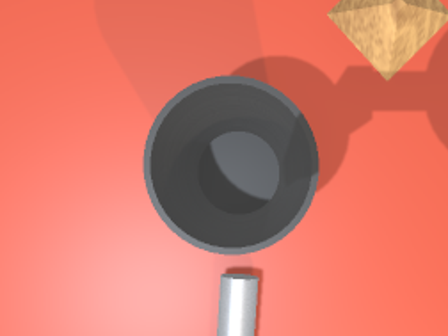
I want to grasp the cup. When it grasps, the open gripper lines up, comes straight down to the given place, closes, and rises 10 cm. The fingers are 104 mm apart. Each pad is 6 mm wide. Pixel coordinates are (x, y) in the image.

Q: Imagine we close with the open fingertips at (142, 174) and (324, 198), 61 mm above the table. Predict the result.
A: It's held firmly, and lifts cleanly.
